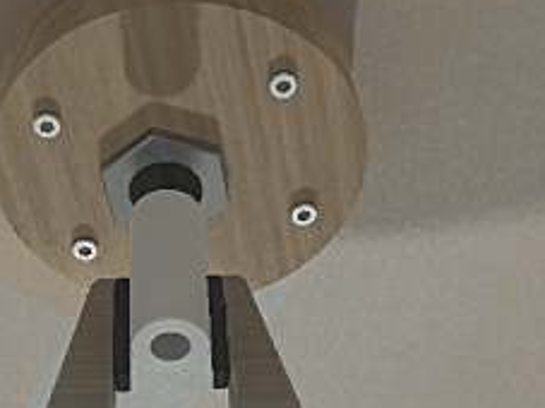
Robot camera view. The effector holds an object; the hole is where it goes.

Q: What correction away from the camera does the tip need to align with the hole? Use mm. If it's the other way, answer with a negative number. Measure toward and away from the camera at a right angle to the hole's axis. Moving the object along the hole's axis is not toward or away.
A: 0.4
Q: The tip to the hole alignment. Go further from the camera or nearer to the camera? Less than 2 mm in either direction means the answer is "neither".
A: neither
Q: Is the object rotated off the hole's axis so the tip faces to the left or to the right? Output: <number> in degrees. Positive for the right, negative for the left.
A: 0
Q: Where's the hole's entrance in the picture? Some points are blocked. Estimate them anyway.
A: [165, 191]
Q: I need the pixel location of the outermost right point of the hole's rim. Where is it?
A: [203, 190]
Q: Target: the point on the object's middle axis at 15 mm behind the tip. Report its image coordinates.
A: [168, 284]
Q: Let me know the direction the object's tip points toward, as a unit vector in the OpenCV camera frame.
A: [0.00, -0.53, 0.85]
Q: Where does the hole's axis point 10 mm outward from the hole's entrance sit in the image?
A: [167, 232]
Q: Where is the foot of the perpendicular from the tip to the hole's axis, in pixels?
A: [166, 219]
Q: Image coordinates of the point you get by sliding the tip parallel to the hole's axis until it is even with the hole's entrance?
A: [165, 189]
